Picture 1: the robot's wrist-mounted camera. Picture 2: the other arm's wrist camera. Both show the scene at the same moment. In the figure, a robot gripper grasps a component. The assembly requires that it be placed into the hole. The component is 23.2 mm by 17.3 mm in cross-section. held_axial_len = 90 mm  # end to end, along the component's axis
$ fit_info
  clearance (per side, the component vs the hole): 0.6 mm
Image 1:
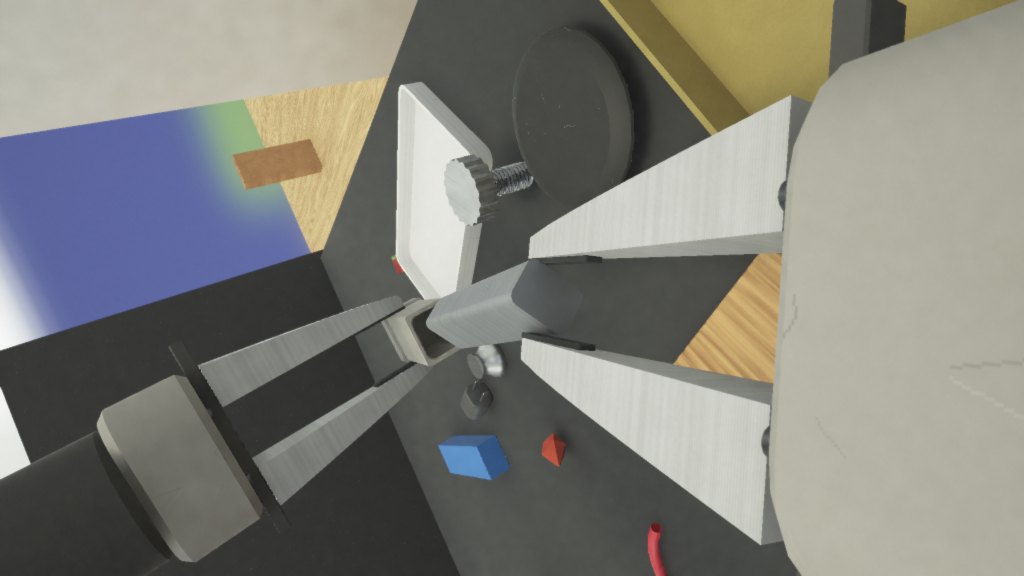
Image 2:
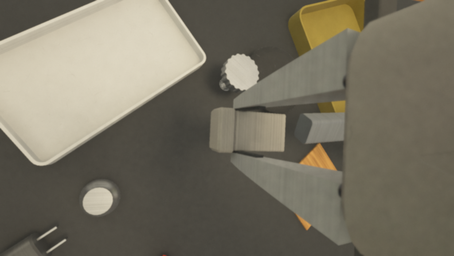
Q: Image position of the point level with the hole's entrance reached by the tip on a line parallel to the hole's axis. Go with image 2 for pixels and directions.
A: [275, 127]
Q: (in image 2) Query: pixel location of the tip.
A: [302, 128]
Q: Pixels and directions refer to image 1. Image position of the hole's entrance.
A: [436, 331]
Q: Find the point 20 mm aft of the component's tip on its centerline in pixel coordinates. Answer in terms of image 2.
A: [321, 127]
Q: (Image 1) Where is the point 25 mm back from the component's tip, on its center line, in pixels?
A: [472, 317]
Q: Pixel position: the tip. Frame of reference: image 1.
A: [452, 322]
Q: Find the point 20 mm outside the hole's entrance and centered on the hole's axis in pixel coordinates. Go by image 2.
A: [298, 133]
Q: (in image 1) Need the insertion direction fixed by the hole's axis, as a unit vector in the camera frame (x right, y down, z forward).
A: [-0.44, 0.05, 0.90]
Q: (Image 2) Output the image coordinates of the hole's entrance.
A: [277, 132]
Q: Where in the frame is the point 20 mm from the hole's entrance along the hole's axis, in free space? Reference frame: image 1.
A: [448, 333]
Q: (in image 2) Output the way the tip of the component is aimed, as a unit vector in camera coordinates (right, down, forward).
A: [-0.93, 0.04, -0.36]
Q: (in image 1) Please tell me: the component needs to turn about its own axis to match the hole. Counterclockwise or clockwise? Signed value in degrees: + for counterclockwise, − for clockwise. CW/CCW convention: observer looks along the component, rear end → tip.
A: -29
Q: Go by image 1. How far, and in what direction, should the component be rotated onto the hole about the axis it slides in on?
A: 29 degrees clockwise
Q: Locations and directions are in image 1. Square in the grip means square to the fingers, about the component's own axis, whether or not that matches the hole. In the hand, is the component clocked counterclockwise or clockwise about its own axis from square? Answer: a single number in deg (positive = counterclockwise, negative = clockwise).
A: -29
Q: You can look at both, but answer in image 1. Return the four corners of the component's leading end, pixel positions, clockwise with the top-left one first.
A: [441, 294], [481, 320], [463, 351], [423, 325]
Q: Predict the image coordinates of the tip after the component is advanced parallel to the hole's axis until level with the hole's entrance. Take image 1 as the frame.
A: [435, 322]
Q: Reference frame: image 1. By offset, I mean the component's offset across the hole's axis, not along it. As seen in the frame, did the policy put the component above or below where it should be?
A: Above
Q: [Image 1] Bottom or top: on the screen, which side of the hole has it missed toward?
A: top
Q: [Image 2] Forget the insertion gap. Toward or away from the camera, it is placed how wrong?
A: Too far away from the camera
